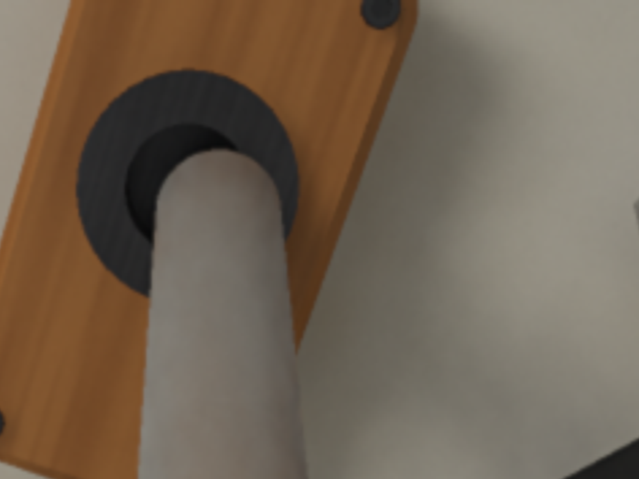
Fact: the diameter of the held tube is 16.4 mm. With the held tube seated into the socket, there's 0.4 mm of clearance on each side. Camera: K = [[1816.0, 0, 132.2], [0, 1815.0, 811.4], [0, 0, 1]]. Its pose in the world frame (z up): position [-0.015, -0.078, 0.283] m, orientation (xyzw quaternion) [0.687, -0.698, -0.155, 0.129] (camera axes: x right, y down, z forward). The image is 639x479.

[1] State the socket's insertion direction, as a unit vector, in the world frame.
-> [0.00, 0.00, -1.00]
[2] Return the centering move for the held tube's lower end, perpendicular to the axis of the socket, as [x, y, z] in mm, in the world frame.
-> [2.3, 4.1, 0.0]
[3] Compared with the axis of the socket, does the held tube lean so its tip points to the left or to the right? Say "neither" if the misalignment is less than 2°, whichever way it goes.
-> neither
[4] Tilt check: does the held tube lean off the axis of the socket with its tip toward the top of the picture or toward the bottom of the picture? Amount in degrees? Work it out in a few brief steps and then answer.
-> Tip at (218, 213)
50 mm back along its center line: (220, 360)
If it were straight, that would be at (223, 255)
The difference has a component of 106.7 px toward the bottom of the picture
At about 9.48 px/mm, that's 106.7 / 9.48 = 11.3 mm
Its back end leans asin(11.3 / 50) = 13° that way, so its tip points toward the top of the picture
Answer: Up, 13°
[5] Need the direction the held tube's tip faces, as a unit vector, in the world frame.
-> [0.23, -0.01, -0.97]
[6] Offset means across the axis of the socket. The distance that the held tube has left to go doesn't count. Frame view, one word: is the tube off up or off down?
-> down
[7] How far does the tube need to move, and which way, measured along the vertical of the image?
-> 2.2 mm toward the top
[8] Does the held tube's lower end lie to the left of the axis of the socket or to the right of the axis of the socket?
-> Right
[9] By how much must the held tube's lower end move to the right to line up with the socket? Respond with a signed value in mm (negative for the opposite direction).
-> -4.1
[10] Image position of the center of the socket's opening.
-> (187, 190)
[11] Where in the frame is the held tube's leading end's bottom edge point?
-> (217, 274)
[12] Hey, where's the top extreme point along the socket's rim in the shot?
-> (188, 123)
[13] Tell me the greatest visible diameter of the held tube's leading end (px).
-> 125 px
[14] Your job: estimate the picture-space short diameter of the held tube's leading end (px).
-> 122 px
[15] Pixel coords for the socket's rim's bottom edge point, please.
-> (186, 255)
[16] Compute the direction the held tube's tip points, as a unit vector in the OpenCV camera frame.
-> [0.03, -0.59, 0.81]
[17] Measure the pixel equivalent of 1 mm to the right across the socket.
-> 7.3
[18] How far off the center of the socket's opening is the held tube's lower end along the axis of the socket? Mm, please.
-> Hard to tell when looking along the axis: probably 0 to 13 mm. A look from the side would settle it.
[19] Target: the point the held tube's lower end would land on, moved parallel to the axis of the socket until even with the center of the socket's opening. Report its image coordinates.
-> (217, 207)
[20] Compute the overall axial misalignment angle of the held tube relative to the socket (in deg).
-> 13°
